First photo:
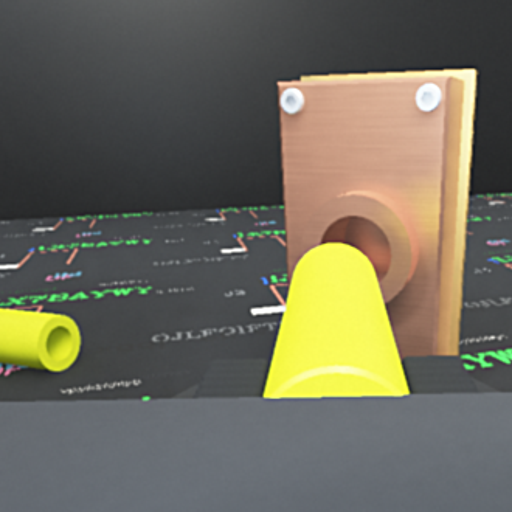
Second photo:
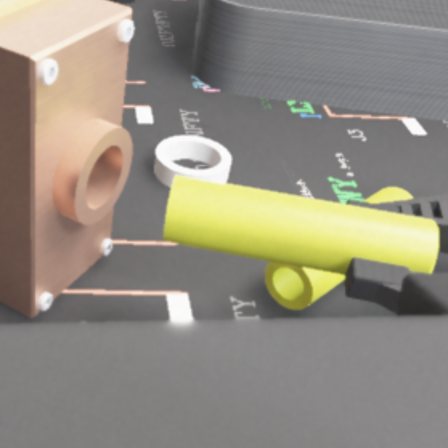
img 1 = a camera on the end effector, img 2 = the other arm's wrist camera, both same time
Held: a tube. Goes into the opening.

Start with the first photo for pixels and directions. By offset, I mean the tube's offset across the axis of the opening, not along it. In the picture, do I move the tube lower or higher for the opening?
Move it higher in the picture.
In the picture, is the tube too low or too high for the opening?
It's too low in the picture.
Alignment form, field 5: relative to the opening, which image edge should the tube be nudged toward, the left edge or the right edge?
Left edge
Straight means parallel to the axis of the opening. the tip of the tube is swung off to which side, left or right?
left
